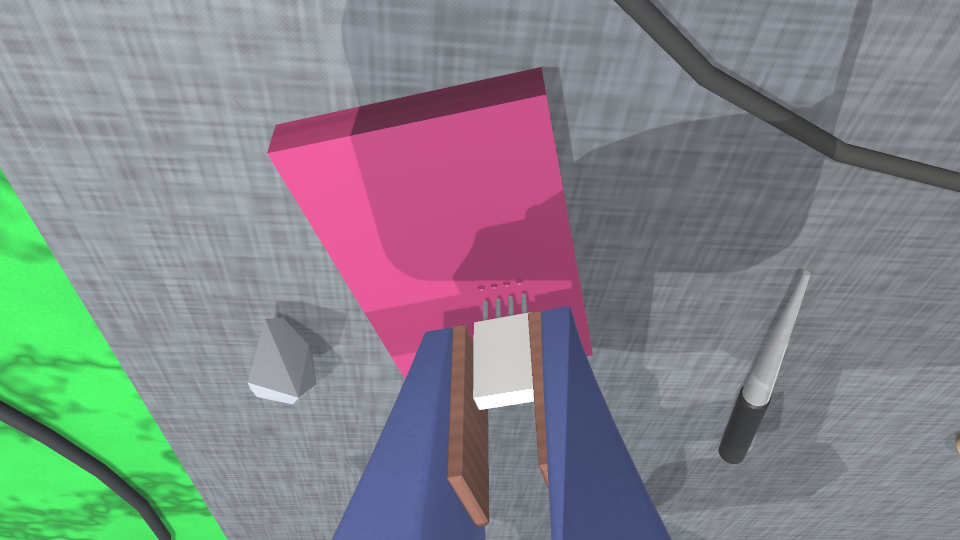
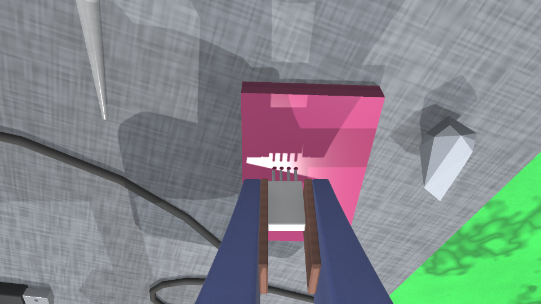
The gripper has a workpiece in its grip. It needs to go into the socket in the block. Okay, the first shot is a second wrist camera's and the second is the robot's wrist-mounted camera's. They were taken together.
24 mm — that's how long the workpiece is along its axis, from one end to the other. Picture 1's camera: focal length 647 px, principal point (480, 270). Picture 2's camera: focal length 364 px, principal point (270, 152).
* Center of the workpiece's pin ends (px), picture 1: (504, 298)
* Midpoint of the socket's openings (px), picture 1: (500, 284)
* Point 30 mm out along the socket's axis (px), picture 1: (508, 424)
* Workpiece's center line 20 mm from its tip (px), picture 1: (507, 383)
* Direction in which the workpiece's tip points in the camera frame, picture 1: [0.00, -0.69, 0.72]
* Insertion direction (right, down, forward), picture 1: [-0.02, -0.75, 0.66]
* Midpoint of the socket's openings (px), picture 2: (285, 168)
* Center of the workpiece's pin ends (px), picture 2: (284, 170)
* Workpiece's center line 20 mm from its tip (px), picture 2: (286, 218)
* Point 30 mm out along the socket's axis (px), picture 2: (288, 236)
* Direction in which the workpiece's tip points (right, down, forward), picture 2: [0.00, -0.69, 0.72]
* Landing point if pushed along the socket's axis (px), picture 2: (284, 165)
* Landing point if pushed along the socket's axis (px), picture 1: (503, 288)

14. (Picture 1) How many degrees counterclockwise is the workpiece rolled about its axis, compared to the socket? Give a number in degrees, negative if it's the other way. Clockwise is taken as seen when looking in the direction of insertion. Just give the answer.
2

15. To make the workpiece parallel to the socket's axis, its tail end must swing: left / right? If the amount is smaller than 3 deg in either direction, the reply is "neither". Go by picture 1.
neither

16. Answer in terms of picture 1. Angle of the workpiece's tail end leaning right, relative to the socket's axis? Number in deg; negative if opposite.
-1

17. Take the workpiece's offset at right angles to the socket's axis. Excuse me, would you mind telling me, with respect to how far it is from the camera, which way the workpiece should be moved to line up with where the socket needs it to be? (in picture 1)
Nearer the camera

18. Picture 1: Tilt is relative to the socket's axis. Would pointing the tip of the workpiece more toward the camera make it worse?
No

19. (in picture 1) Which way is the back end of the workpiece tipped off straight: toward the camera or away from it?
The back end is tipped toward the camera.
